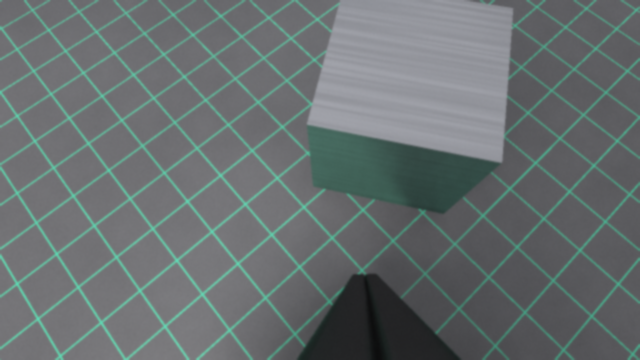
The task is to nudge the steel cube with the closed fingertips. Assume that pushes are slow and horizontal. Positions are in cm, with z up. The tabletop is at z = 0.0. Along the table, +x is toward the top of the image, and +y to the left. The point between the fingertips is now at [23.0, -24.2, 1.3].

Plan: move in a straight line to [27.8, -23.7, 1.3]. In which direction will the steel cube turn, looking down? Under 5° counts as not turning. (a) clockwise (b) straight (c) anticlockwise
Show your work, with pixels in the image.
The push goes from [364, 281] to [342, 136].
In the image, it goes mostly up.
The center of mass is at [399, 109]. Projected to the push's height, it's at [393, 125].
The push's line passes left of the center of mass.
Pushing up, left of the center of mass, turns it clockwise.
Answer: a
